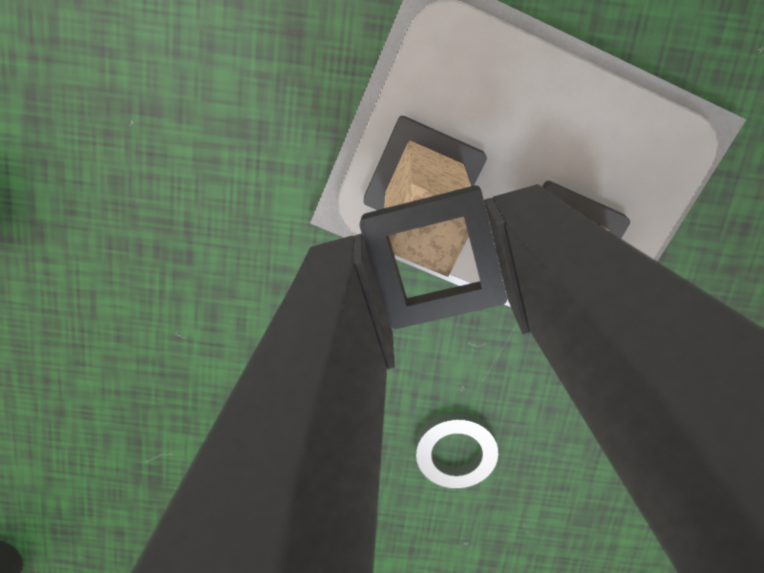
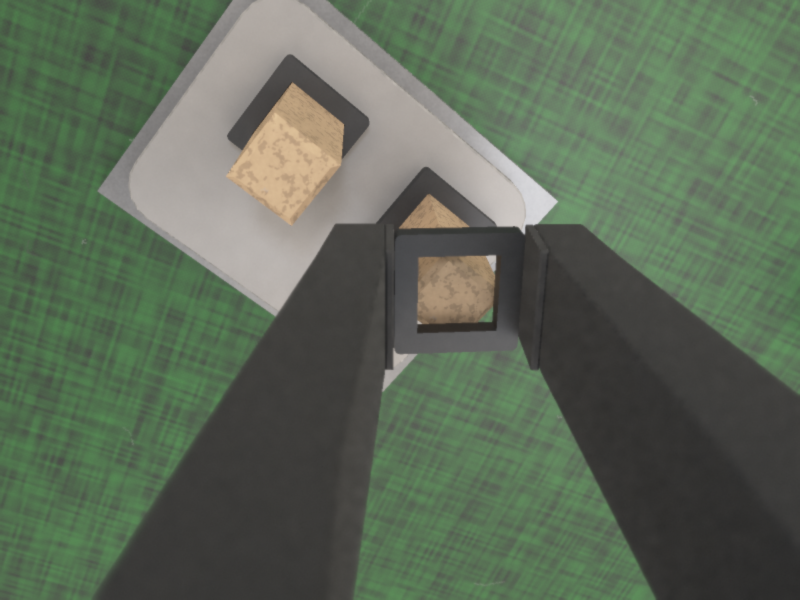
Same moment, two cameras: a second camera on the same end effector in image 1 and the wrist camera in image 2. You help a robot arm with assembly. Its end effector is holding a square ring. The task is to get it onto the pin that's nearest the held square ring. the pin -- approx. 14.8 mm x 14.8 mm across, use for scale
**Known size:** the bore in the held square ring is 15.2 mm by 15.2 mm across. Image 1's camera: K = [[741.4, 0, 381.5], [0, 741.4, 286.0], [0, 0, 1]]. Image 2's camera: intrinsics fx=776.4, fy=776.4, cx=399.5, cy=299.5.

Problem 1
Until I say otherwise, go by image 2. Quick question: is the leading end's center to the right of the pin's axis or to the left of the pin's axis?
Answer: right

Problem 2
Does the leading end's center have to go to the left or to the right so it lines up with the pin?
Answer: left

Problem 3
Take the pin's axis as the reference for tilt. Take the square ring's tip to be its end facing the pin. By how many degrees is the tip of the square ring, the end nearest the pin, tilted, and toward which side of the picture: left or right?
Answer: 2° to the left

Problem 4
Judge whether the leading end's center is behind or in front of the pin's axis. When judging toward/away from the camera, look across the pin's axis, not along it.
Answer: in front

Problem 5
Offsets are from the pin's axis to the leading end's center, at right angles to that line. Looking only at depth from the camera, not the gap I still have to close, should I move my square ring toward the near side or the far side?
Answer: Toward the far side.
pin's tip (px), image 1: (430, 233)
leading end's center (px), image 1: (434, 255)
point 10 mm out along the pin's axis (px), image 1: (432, 251)
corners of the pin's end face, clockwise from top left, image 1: (415, 194), (472, 218), (445, 271), (390, 248)
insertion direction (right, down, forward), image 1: [0.02, -0.39, 0.92]
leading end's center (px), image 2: (455, 286)
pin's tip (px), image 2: (451, 302)
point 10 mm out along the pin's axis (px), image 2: (457, 323)
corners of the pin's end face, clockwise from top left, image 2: (448, 260), (495, 297), (454, 342), (407, 307)
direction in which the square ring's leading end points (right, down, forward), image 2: [-0.09, -0.39, 0.92]
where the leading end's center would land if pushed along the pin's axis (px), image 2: (454, 283)
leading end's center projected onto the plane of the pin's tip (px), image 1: (433, 252)

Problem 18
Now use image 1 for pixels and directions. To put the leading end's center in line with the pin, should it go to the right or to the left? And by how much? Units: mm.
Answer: left, 0.2 mm
